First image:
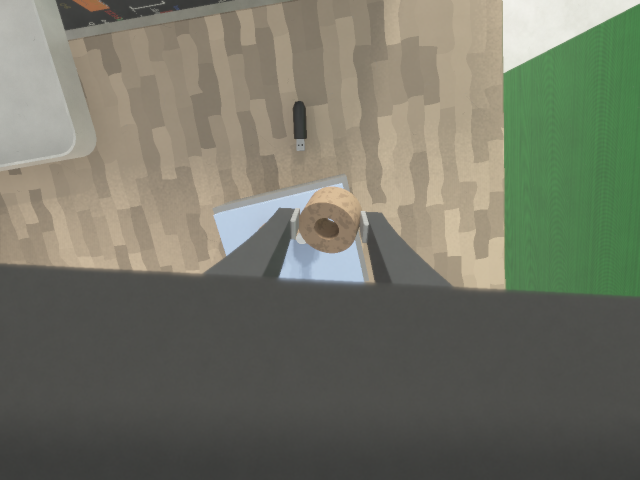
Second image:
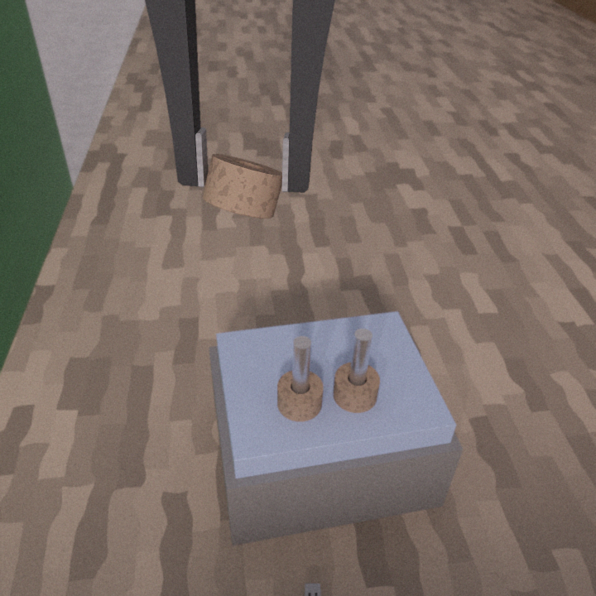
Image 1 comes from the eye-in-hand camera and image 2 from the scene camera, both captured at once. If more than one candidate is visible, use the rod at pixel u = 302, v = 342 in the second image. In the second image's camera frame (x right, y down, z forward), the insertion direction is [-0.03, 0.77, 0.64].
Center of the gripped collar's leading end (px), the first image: (334, 211)
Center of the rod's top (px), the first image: (302, 238)
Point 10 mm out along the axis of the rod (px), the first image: (300, 241)
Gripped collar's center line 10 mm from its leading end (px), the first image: (329, 223)
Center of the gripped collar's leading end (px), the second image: (238, 207)
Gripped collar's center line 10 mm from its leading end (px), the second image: (245, 177)
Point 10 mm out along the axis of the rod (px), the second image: (303, 327)
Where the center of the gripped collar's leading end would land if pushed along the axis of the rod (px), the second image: (247, 395)
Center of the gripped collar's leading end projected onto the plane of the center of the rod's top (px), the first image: (334, 191)

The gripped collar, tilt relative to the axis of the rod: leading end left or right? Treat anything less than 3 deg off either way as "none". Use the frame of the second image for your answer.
Left

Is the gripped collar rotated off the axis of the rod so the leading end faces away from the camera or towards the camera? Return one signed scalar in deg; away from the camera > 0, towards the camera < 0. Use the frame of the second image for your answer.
-21

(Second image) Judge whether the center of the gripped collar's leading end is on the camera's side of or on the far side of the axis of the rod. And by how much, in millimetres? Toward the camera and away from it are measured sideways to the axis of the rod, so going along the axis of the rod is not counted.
Camera's side, 33.2 mm

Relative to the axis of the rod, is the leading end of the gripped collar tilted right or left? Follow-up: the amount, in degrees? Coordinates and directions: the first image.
Right, 14 deg

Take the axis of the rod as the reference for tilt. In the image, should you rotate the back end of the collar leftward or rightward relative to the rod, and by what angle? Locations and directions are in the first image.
Rightward, 14°
